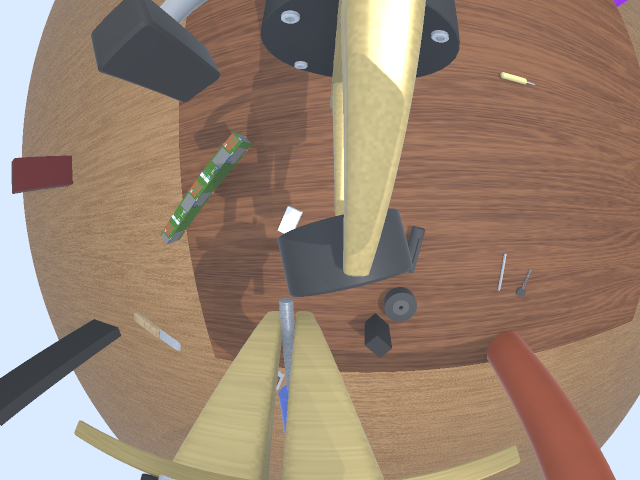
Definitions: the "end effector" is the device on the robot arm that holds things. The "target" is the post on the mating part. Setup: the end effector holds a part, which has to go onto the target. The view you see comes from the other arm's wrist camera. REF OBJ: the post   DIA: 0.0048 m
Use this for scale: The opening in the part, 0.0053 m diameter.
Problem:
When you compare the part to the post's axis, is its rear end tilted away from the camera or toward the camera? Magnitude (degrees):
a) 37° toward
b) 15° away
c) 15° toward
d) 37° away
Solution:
b
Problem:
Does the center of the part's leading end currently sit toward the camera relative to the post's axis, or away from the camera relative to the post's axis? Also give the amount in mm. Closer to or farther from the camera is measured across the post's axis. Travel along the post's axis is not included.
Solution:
toward, 1.8 mm
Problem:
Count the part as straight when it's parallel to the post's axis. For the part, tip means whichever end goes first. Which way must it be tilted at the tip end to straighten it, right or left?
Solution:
left
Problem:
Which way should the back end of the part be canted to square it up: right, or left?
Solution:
It should be canted right.
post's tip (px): (286, 300)
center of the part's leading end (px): (351, 282)
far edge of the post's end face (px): (286, 297)
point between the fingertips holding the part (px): (346, 247)
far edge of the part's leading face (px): (347, 279)
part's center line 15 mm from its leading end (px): (341, 237)
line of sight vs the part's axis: 86°
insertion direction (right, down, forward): [0.02, 0.99, 0.14]
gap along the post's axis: 6.4 mm
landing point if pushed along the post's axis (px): (351, 300)
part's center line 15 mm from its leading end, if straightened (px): (351, 236)
